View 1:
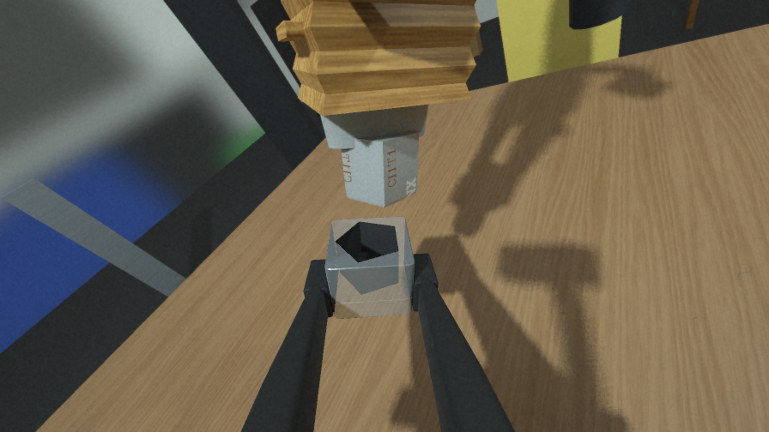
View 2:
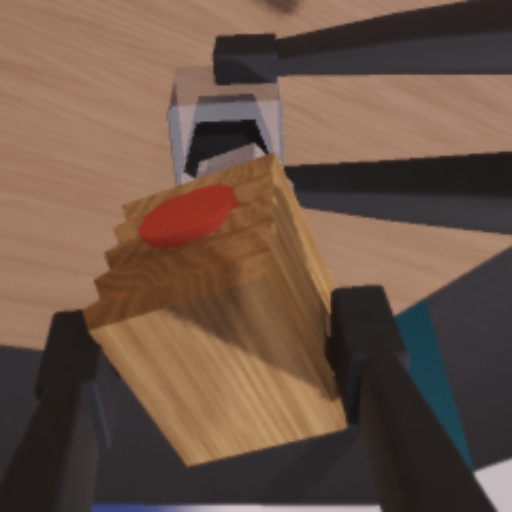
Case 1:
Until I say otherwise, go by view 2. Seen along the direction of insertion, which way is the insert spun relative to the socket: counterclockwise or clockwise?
It's spun counterclockwise.

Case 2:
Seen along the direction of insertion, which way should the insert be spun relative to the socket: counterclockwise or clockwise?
It should be spun clockwise.

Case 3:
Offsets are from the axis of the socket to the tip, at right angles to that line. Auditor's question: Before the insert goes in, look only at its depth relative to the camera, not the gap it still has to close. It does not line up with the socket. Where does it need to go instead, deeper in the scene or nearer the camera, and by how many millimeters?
Deeper in the scene, 5.9 mm

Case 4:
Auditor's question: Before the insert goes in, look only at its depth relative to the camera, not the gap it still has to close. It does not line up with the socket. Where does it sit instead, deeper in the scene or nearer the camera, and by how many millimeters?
Nearer the camera, 5.9 mm

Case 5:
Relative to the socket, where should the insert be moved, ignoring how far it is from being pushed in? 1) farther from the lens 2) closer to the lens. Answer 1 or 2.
1

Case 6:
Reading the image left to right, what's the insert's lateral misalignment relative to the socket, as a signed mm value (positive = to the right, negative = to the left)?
+4.3 mm

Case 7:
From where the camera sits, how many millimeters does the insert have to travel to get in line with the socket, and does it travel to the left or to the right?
4.3 mm, to the left

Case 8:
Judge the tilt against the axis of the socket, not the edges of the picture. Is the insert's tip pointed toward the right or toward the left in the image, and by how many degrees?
Toward the right, 4°
